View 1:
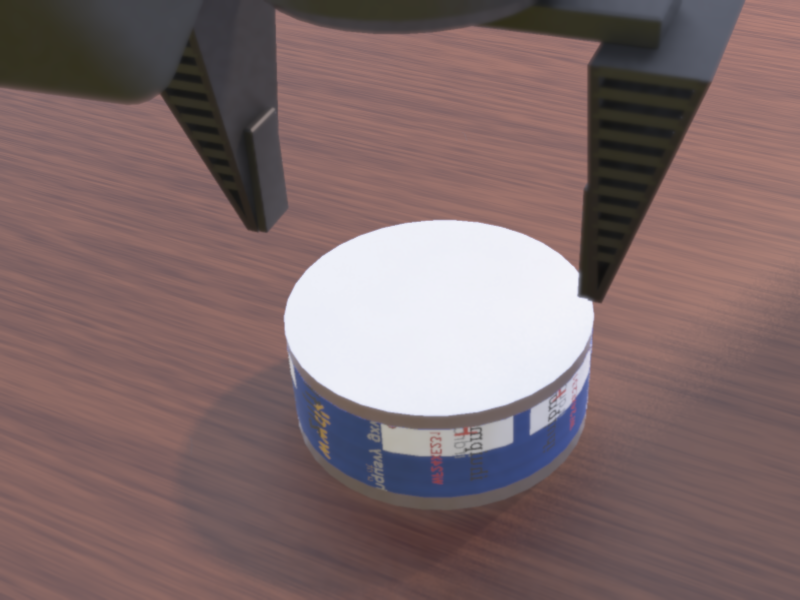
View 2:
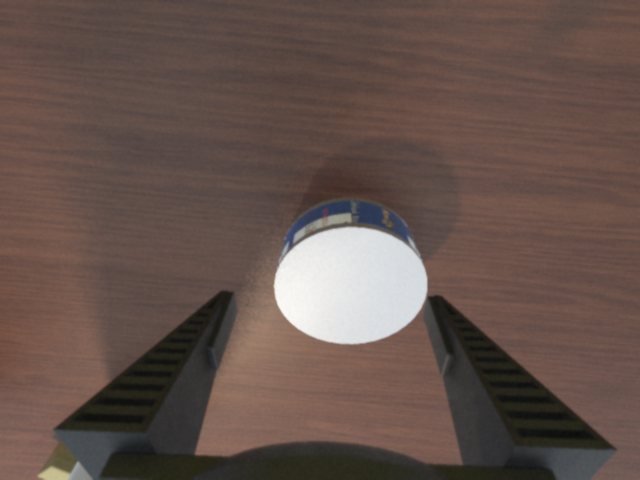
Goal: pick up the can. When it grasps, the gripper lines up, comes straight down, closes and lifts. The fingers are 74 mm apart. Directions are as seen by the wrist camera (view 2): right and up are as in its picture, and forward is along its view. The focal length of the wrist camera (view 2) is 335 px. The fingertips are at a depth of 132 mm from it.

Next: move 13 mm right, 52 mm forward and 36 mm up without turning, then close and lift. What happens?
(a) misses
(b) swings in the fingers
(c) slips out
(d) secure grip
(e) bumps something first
c

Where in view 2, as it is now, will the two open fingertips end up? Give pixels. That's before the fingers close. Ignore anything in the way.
[283, 219] and [418, 221]

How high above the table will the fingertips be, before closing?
17 mm

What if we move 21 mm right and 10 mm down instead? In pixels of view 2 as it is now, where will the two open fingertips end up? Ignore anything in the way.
[290, 326] and [479, 330]

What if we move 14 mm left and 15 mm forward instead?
[214, 295] and [382, 298]
